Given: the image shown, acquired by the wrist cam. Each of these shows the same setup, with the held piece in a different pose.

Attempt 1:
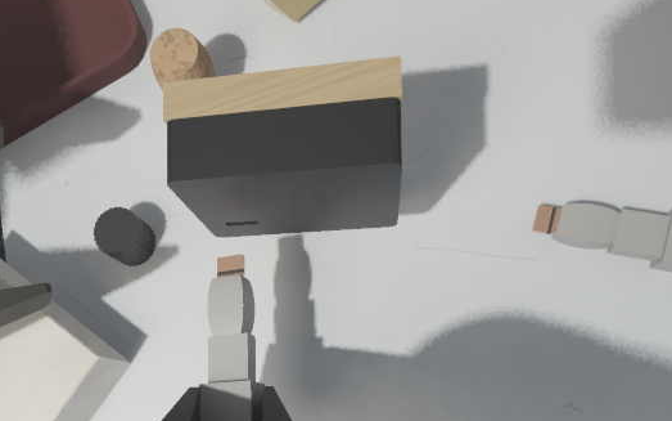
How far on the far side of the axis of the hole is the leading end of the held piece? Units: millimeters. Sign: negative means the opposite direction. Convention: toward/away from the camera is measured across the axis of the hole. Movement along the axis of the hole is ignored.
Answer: 4

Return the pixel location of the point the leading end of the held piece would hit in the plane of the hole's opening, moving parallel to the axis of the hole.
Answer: [230, 228]

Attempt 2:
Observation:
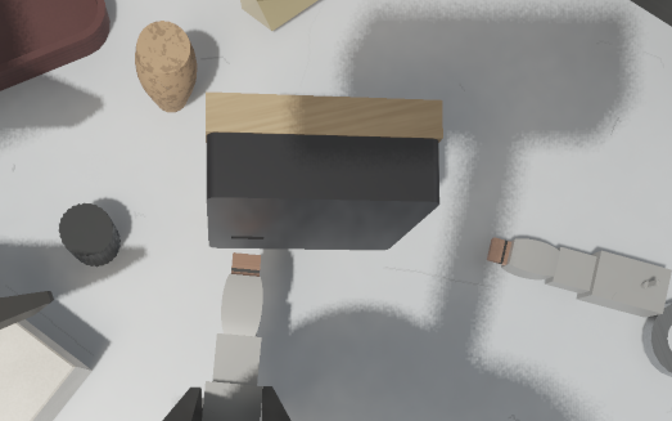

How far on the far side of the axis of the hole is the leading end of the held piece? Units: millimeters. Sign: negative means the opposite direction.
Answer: 3

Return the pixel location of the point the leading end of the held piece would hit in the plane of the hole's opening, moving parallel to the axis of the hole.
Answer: [247, 240]

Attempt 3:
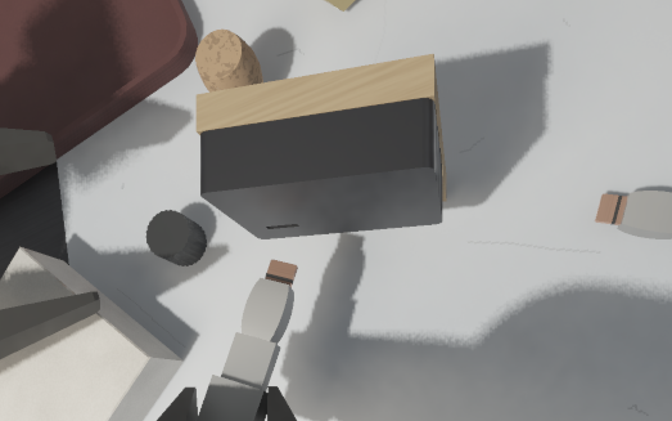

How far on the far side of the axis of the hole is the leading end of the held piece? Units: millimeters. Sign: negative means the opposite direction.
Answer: 2

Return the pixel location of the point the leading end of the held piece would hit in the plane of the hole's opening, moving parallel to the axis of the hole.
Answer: [284, 228]
